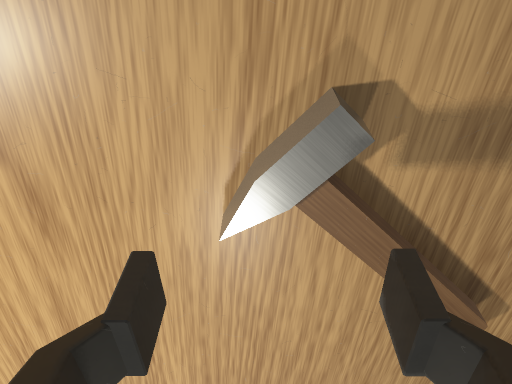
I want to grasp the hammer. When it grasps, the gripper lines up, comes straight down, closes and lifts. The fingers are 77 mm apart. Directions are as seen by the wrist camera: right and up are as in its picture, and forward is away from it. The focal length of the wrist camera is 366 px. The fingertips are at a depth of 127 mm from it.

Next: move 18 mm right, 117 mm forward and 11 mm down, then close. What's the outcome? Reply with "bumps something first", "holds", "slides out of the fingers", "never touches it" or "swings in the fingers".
bumps something first

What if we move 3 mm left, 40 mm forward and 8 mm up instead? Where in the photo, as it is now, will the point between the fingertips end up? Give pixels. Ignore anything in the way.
(260, 239)

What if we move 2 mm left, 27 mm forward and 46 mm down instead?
(263, 372)

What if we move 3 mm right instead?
(281, 277)

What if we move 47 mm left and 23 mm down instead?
(135, 344)
